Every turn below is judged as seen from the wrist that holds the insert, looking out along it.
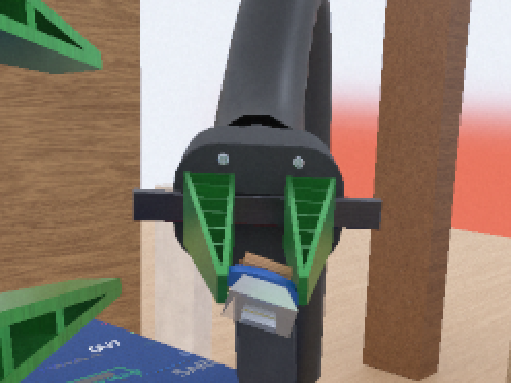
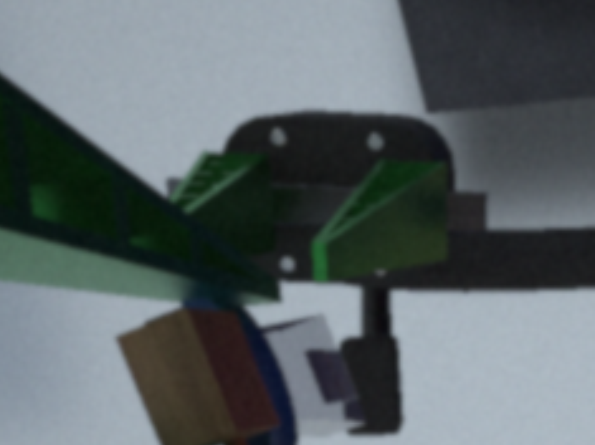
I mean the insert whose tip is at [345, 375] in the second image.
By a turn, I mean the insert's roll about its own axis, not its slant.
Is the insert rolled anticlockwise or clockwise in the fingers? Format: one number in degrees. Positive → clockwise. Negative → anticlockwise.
-17
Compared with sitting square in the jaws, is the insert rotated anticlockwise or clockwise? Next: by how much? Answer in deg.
Anticlockwise, 17°
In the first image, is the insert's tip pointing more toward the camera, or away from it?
Toward
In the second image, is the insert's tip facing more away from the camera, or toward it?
Away
